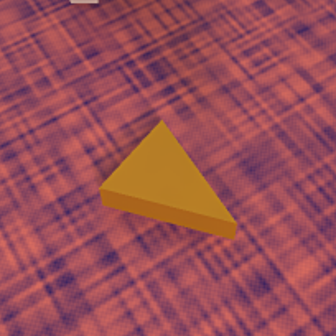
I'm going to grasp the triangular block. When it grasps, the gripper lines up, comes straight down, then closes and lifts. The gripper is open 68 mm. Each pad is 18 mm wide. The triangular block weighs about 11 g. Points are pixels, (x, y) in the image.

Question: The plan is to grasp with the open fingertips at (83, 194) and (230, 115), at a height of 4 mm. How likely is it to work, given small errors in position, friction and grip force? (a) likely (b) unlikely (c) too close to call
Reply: c
